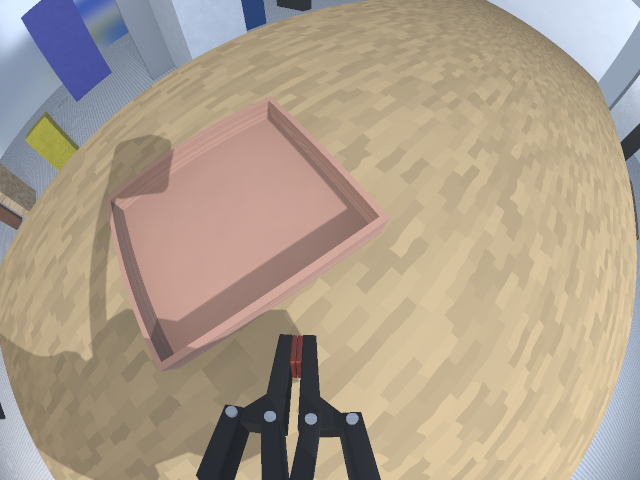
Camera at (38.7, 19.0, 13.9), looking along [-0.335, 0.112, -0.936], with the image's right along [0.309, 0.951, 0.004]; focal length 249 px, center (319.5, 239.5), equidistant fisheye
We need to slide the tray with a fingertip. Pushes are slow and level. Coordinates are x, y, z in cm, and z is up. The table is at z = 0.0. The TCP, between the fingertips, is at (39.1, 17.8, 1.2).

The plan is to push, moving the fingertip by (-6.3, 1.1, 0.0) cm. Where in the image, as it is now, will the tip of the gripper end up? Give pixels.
(284, 227)

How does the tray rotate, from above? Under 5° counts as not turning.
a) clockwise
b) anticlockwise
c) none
b
